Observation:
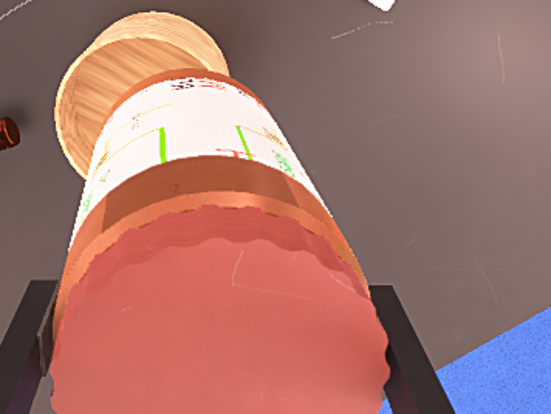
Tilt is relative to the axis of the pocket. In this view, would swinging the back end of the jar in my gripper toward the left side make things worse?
No
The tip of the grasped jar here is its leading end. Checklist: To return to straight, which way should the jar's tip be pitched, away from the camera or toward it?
The tip should be pitched 2° toward the camera.
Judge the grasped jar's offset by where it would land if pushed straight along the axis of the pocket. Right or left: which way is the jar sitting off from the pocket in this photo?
right
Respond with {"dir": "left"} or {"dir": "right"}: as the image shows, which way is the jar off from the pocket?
{"dir": "right"}
